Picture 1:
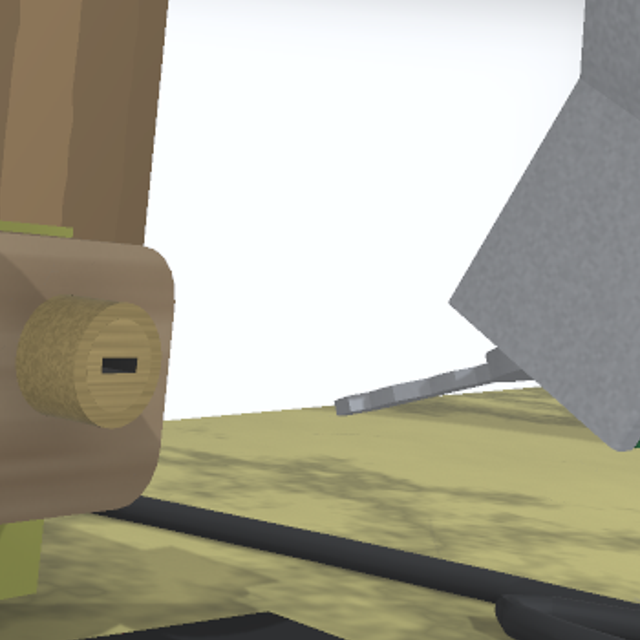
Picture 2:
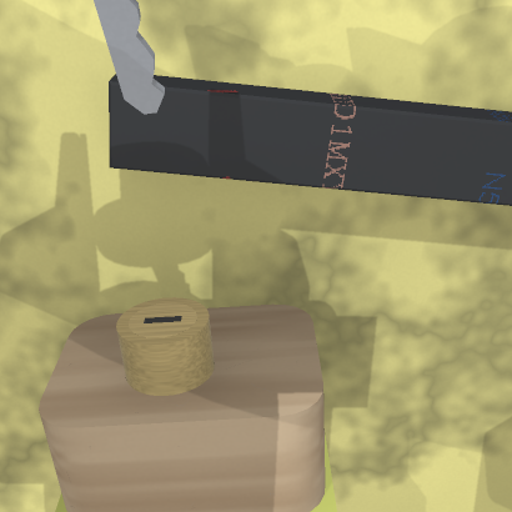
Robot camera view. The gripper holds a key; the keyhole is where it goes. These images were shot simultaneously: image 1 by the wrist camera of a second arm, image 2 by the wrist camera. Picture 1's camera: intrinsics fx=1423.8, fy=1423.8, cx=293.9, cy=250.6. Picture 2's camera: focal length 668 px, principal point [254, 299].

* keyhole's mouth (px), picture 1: [119, 365]
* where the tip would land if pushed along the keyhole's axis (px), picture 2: [179, 318]
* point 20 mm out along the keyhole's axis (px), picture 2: [147, 219]
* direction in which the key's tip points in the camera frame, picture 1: [-0.83, 0.26, 0.49]
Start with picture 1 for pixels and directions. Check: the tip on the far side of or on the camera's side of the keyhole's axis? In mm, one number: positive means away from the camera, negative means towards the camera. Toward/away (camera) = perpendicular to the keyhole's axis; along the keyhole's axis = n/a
-3
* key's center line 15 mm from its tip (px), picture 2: [125, 18]
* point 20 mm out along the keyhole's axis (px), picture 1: [234, 385]
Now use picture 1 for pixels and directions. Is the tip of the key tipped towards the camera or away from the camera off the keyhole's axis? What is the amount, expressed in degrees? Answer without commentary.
towards, 2 deg
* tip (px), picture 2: [150, 110]
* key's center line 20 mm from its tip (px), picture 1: [492, 372]
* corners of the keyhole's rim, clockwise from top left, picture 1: [102, 357], [137, 357], [136, 373], [100, 373]
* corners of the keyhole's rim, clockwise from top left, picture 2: [144, 318], [182, 315], [181, 321], [143, 323]
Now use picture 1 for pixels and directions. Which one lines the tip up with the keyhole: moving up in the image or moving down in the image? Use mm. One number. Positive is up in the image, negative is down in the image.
0
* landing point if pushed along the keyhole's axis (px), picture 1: [103, 366]
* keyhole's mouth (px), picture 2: [162, 319]
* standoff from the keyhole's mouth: 38 mm
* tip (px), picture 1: [339, 408]
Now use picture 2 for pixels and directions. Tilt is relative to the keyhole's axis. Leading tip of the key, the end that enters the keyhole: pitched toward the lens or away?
Away
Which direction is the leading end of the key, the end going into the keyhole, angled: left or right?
right
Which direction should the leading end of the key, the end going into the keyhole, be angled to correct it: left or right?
left
